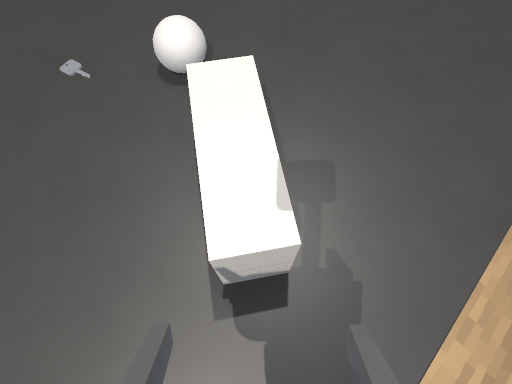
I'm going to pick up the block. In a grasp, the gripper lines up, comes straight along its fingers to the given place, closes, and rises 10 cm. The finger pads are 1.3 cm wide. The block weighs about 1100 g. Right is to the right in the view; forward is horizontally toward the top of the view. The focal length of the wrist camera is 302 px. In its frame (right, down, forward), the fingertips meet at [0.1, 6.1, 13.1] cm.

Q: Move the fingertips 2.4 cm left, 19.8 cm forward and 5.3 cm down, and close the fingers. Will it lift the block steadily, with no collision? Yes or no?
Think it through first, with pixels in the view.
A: Open fingertips: [187, 86] and [273, 85]
Their height above the table: 10.8 cm
Way in: clear.
Between the pads: nothing. They close 0.4 cm to the side of it.
Answer: No
